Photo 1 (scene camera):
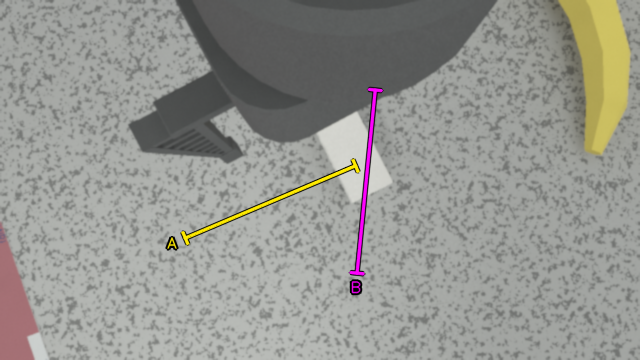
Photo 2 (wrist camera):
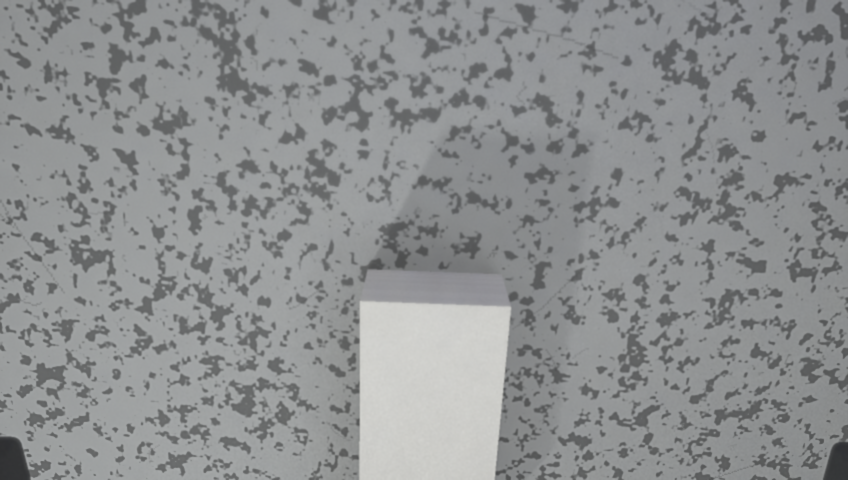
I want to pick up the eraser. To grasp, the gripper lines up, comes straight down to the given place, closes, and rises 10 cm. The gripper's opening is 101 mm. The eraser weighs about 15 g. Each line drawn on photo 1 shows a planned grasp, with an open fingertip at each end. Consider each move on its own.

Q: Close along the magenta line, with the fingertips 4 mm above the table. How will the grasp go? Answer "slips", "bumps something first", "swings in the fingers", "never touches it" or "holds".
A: slips

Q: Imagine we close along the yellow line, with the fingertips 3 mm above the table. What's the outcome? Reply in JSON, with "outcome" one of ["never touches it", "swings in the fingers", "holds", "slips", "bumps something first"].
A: {"outcome": "bumps something first"}
